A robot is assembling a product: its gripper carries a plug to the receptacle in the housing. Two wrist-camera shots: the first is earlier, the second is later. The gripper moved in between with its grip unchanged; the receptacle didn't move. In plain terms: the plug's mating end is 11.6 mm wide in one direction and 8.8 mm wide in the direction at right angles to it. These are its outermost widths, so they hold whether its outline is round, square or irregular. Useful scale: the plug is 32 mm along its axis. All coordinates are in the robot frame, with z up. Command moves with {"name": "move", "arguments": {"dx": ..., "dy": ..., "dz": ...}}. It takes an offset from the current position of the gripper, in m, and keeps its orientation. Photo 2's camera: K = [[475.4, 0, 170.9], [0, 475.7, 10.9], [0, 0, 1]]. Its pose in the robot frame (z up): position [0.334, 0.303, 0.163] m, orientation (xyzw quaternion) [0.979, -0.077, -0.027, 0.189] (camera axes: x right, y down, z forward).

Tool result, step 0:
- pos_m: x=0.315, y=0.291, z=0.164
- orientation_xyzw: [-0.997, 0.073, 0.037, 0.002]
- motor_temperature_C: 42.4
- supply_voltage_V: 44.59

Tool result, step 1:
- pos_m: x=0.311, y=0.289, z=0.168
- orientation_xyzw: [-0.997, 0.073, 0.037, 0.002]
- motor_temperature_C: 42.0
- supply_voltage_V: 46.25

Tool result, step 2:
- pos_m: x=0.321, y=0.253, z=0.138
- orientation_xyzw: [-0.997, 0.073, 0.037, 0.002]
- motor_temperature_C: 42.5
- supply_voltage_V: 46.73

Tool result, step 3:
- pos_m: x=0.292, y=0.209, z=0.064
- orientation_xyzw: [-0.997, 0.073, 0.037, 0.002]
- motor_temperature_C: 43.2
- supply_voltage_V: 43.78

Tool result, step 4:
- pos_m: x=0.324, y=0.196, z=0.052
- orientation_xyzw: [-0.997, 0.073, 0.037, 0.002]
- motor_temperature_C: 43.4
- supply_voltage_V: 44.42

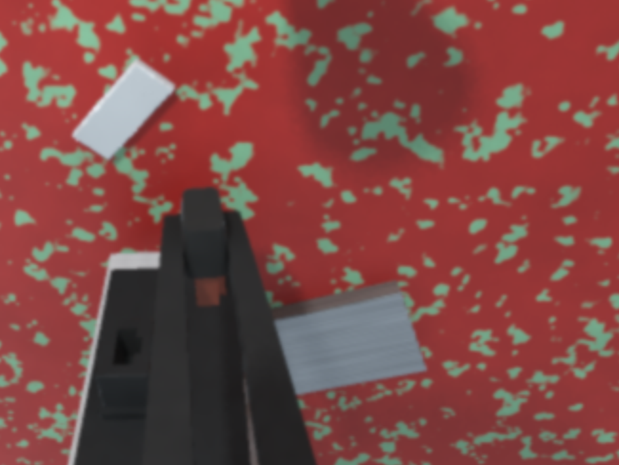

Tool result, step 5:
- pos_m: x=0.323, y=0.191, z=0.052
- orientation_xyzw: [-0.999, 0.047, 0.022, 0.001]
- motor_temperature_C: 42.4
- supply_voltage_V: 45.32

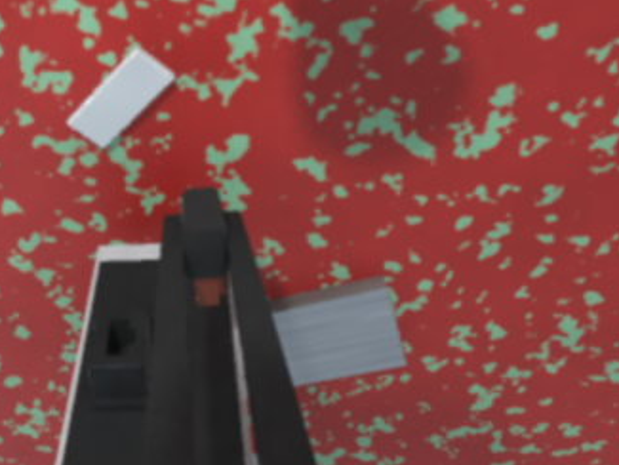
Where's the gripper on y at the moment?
0.191
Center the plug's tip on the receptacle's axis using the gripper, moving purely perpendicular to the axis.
{"name": "move", "arguments": {"dx": -0.030, "dy": 0.003, "dz": -0.001}}
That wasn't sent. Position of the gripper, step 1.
x=0.311, y=0.289, z=0.168
